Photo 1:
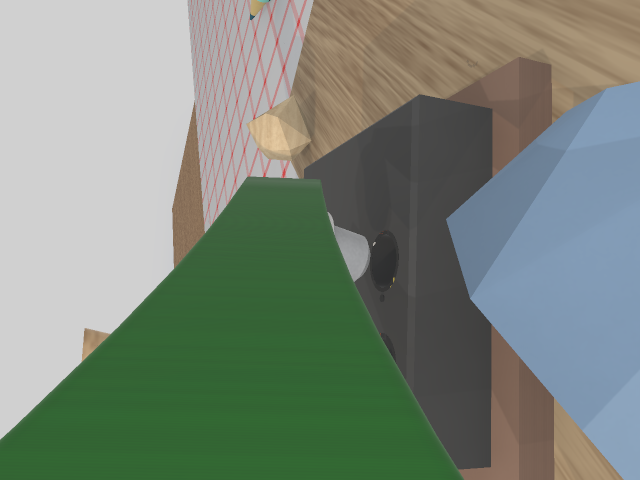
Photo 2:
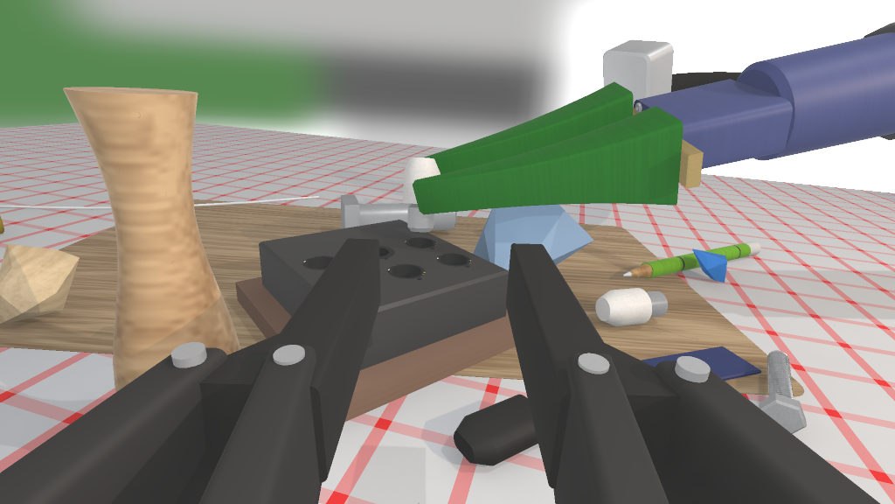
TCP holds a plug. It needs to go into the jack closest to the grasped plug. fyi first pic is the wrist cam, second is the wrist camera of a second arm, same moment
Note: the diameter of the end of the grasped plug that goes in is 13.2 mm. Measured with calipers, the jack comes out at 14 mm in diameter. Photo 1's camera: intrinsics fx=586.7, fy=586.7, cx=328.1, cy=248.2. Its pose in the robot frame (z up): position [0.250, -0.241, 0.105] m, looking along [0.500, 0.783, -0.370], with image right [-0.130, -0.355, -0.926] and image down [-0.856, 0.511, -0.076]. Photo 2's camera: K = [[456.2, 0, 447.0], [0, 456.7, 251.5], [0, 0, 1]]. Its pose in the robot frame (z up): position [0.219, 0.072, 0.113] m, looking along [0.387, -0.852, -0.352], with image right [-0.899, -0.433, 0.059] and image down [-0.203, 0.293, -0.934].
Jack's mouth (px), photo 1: (383, 261)
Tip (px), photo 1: (359, 261)
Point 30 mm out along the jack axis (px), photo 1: (274, 252)
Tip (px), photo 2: (420, 231)
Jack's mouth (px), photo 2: (420, 242)
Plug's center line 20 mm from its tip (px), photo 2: (421, 191)
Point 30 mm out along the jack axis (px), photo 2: (423, 185)
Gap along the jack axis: 6 mm
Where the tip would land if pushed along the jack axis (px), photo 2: (420, 243)
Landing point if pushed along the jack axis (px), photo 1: (382, 263)
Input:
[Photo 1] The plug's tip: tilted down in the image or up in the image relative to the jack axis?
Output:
Down
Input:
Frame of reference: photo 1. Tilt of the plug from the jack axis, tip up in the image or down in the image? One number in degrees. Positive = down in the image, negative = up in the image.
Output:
12.4
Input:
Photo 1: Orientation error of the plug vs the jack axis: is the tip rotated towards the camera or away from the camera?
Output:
Away
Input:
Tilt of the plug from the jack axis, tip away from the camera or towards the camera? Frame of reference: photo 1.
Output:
Away
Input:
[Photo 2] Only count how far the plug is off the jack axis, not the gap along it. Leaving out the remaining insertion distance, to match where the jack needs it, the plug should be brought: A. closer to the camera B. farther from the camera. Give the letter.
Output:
B
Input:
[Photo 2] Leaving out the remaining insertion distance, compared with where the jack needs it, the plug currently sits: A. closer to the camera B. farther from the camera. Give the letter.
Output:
A
